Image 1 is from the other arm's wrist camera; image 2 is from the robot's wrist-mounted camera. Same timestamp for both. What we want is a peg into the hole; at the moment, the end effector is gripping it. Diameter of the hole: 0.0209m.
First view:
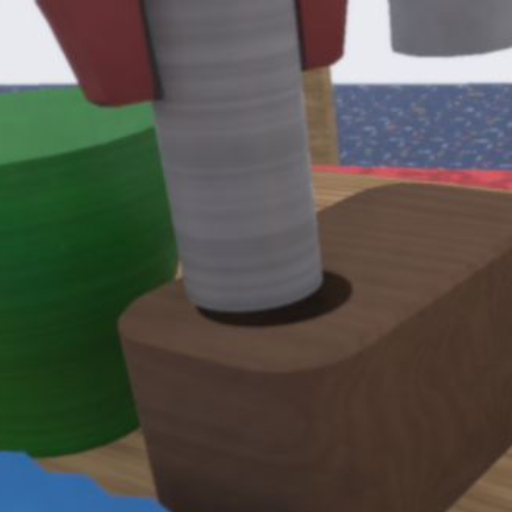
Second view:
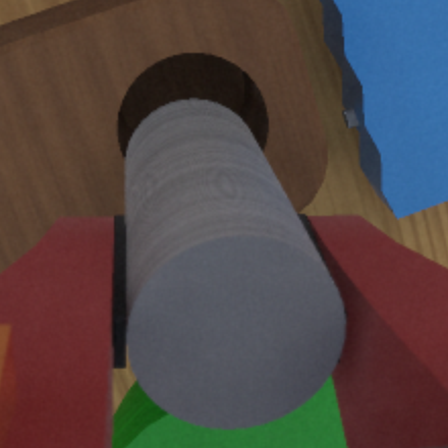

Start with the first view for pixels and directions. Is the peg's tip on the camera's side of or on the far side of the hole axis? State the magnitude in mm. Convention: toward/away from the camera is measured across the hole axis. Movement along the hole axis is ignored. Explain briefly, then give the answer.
The first view: leading end at (254, 284), hole at (274, 295)
The second view: leading end at (192, 164), hole at (193, 127)
Let g be the gap along the axis, d the offset away from the first view's camera, and s the offset to the right in the first view
s ≈ -2.5 mm
In the first view it looks 1.8 mm out along the axis: 0.93 g + 0.36 d = 1.8
In the second view it looks -1.7 mm across the axis (right is positive): -0.73 d - 0.68 s = -1.7
Solving: g = 0.1 mm, d = 4.7 mm
Answer: 4.7 mm to the far side

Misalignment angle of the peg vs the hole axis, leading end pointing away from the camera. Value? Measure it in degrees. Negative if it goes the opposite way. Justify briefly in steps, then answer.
Leading end at (254, 284)
30 mm back along its center line: (220, 46)
If it were straight, that would be at (220, 46)
The difference has a component of 0.0 px away from the camera
At about 1.18 px/mm, that's 0.0 / 1.18 = 0.0 mm
Its rear end leans asin(0.0 / 30) = 0° that way
Answer: 0
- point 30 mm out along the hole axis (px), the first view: (242, 51)
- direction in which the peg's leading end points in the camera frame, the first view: [0.06, 0.84, 0.53]
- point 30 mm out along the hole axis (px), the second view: (216, 200)
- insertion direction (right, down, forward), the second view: [0.00, -0.25, 0.97]
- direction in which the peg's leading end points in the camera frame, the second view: [0.00, -0.25, 0.97]
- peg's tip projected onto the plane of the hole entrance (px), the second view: (192, 164)
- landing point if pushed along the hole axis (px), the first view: (254, 285)
